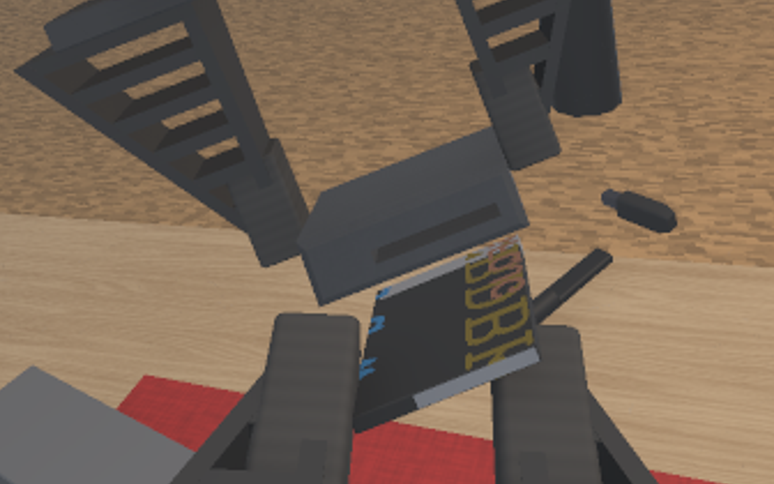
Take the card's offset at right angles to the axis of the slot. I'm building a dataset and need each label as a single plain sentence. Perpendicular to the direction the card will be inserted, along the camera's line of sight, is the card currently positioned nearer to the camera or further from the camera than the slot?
It is positioned nearer to the camera.

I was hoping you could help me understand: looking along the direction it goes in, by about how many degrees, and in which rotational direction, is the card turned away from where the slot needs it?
2° counterclockwise

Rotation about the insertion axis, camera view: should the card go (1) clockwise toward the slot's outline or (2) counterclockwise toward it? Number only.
1

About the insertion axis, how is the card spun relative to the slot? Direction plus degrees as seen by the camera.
CCW 2°

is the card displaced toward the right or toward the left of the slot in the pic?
toward the right

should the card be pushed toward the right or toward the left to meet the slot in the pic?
toward the left

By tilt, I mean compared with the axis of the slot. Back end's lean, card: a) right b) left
b

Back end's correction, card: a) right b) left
a

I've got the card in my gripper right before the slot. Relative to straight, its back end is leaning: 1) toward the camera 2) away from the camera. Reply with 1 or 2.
2

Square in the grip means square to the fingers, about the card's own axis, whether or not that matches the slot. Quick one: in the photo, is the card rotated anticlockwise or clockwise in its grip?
It's rotated anticlockwise in its grip.

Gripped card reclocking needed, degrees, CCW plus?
-25°
